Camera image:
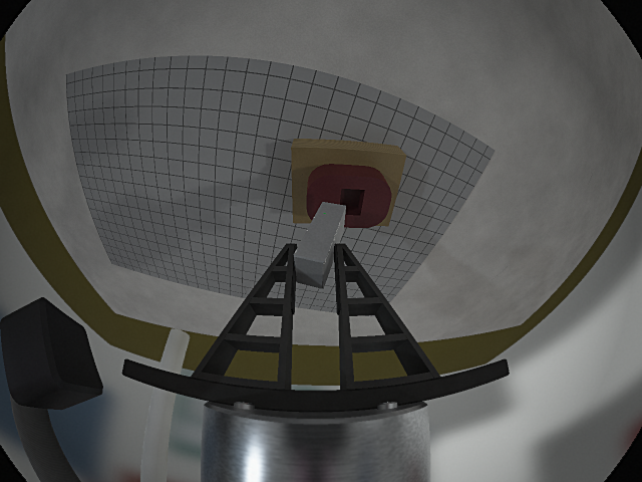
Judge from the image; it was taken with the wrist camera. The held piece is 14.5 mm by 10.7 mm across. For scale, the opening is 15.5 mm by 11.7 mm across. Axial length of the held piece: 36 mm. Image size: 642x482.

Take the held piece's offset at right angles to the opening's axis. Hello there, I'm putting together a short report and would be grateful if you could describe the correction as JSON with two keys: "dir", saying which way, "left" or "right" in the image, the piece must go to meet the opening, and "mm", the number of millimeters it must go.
{"dir": "right", "mm": 10}
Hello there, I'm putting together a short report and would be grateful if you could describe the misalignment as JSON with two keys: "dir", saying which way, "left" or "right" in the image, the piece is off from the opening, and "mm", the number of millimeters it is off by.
{"dir": "left", "mm": 10}
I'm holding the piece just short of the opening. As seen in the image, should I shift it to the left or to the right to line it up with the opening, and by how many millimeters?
To the right, 10 mm
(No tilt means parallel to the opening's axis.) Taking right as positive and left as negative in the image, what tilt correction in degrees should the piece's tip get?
-16°
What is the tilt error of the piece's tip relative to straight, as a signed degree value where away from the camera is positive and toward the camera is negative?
+5°
